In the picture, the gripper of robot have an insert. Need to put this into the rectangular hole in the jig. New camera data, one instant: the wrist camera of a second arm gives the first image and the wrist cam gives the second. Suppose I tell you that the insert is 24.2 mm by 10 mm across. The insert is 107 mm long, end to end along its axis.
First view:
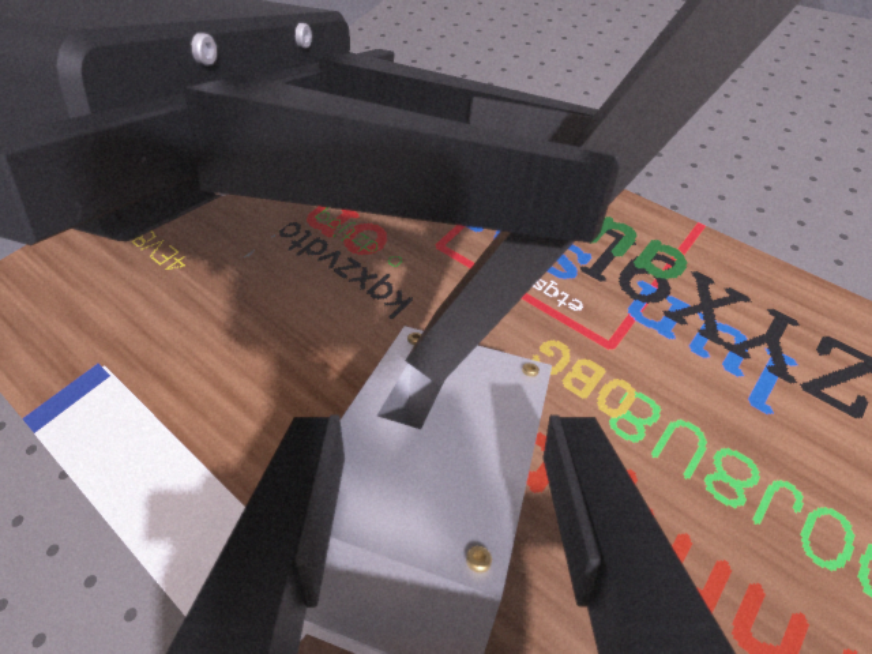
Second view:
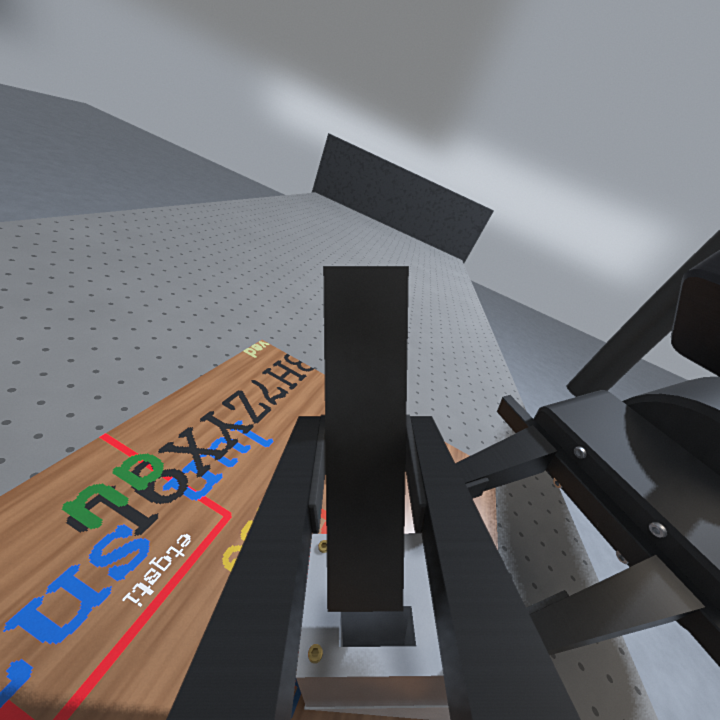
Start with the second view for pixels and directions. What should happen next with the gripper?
Swing the insert's back end 2 degrees right and 27 degrees to the near side, pivoting on its tip. Move the insert 4.4 mm right and 2.9 mm to the near side. Then guide it straight in.
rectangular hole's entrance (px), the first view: x=416, y=390
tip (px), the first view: x=438, y=345
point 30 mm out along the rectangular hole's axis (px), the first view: x=426, y=290
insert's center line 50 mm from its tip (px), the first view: x=571, y=190
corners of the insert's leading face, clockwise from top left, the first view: x=436, y=309, x=466, y=331, x=439, y=386, x=404, y=360
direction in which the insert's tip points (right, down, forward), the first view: [-0.51, 0.62, 0.59]
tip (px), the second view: x=365, y=598
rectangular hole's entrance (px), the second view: x=376, y=625
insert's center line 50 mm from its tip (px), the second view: x=365, y=454
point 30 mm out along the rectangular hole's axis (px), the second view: x=379, y=585
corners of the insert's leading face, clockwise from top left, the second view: x=330, y=586, x=399, y=586, x=403, y=611, x=327, y=611
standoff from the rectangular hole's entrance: 12.7 mm
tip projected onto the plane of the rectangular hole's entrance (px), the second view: x=364, y=614
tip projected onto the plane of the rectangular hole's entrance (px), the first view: x=433, y=383

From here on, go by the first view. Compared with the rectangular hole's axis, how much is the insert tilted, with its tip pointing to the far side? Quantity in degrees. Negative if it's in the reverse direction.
7

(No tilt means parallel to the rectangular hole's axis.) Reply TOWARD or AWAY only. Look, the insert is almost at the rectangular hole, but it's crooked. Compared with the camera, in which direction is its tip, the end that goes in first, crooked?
AWAY
